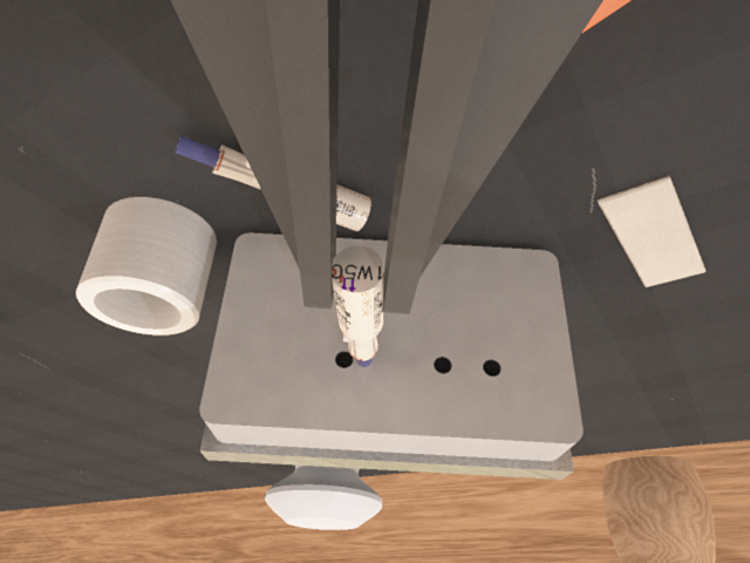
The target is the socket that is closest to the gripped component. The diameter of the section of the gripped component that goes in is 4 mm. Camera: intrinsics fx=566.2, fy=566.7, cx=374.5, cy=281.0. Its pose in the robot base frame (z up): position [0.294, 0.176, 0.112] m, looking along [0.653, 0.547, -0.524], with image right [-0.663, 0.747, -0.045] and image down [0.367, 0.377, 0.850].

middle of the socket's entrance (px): (344, 359)
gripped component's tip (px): (364, 359)
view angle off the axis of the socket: 24°
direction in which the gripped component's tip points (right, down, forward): [0.01, 0.46, 0.89]
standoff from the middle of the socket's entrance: 0.7 mm
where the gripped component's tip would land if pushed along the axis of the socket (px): (364, 360)
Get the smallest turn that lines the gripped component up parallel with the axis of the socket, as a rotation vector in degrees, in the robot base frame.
[3, -4, -3]
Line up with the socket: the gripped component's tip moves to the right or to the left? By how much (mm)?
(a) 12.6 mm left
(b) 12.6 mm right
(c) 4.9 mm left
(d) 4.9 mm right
c
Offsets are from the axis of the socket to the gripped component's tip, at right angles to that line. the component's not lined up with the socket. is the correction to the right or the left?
to the left
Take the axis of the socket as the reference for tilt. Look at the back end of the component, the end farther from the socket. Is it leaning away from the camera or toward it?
Toward it
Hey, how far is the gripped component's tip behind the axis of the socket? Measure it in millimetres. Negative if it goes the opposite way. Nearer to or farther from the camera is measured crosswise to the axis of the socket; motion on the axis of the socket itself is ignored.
-0.2
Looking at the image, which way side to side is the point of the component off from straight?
Right
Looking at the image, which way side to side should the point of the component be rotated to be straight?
Left
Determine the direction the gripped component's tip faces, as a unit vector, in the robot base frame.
[0.74, 0.67, -0.08]
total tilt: 5°
